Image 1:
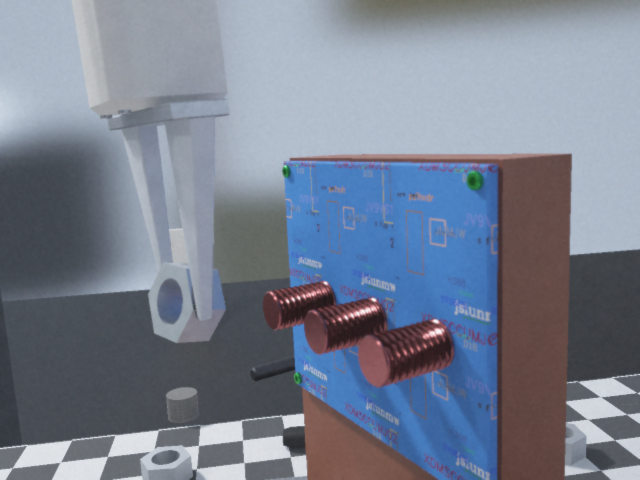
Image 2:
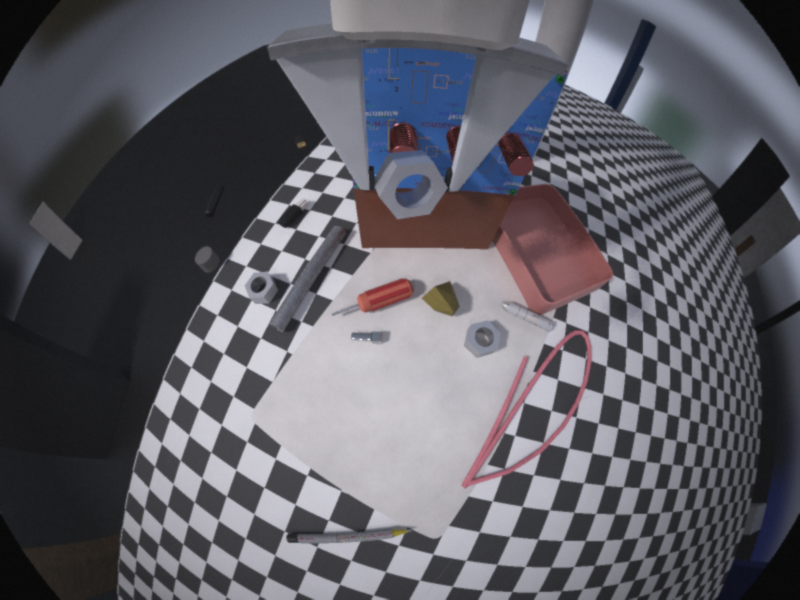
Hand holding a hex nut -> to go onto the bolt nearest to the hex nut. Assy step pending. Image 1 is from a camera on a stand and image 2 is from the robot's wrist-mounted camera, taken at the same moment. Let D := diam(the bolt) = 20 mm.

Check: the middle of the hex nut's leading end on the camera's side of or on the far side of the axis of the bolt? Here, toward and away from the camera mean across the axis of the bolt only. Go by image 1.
Camera's side
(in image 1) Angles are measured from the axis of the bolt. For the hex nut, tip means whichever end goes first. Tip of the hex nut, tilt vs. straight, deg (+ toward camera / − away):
-17.6°
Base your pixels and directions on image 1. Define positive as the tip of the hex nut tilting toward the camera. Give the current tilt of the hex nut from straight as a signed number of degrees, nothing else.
-17.6
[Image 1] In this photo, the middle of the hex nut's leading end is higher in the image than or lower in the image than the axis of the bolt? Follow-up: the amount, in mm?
10.5 mm higher
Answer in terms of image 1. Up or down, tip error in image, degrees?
Down 8.2°
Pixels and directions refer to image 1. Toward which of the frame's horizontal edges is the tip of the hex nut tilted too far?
Toward the bottom edge
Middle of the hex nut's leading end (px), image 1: (202, 301)
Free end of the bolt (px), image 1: (270, 311)
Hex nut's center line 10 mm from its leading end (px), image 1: (183, 301)
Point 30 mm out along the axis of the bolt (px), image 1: (212, 323)
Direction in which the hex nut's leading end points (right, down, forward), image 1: [0.69, 0.07, 0.72]
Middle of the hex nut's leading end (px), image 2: (405, 177)
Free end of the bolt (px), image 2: (404, 157)
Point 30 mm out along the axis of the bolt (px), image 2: (405, 186)
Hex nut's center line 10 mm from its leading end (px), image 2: (410, 185)
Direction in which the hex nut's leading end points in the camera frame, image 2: [-0.27, -0.77, 0.58]
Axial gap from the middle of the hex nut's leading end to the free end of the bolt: 33.7 mm
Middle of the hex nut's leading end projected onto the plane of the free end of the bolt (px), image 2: (403, 144)
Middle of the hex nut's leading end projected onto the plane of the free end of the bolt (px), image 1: (268, 289)
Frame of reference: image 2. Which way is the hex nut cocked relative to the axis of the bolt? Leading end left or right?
Left
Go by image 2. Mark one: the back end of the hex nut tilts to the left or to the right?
right
